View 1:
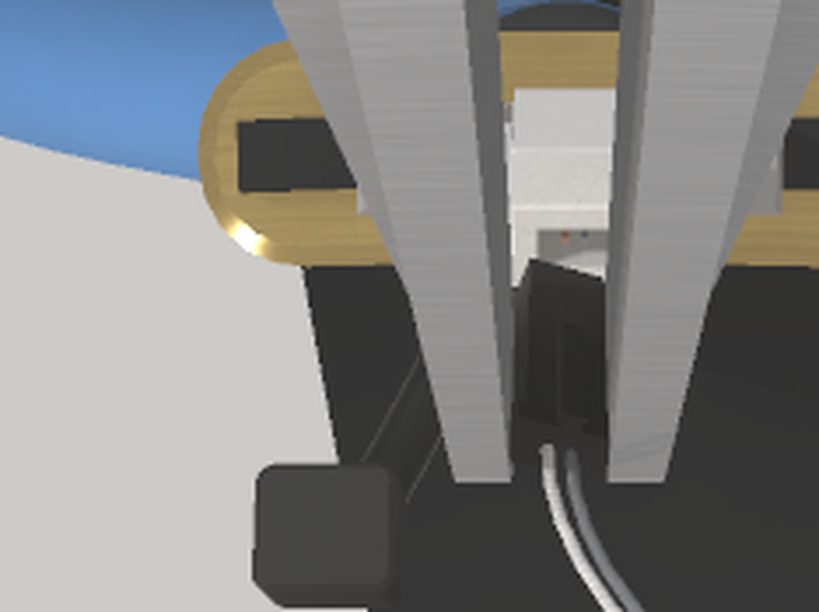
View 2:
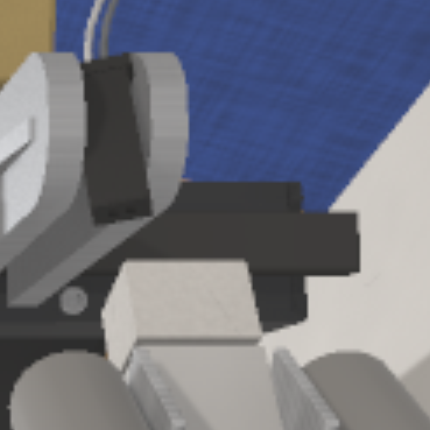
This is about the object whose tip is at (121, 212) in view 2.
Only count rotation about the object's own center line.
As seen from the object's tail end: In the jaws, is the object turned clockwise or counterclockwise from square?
clockwise
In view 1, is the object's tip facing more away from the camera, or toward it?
away
